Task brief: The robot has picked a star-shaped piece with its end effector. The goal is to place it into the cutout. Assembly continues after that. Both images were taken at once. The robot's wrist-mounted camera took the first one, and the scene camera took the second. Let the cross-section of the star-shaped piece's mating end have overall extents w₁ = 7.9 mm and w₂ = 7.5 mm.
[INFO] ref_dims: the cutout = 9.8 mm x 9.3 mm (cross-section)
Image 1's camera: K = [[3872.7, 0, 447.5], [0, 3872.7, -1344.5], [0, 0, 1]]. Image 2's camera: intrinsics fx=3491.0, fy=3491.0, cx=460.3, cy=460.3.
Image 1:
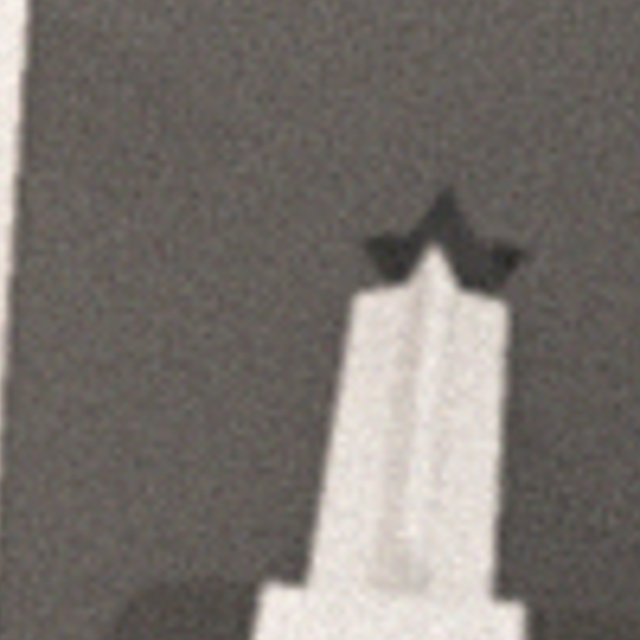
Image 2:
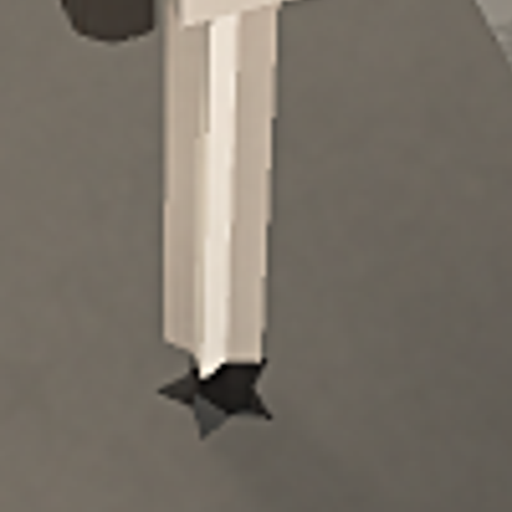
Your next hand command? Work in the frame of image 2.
It's lined up and straight, so push it straight in.
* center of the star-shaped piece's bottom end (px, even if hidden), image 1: (430, 322)
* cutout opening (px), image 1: (442, 276)
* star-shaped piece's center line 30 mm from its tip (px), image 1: (404, 564)
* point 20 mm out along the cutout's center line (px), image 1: (424, 418)
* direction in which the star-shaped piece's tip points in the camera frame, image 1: [0.04, 0.07, 1.00]
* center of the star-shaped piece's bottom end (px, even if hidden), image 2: (216, 341)
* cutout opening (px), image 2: (219, 389)
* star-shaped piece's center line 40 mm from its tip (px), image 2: (226, 7)
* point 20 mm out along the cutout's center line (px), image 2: (222, 240)
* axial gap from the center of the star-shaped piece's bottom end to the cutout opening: 6.9 mm
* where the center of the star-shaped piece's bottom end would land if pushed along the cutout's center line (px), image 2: (215, 390)
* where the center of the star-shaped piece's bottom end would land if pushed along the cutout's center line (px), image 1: (436, 276)
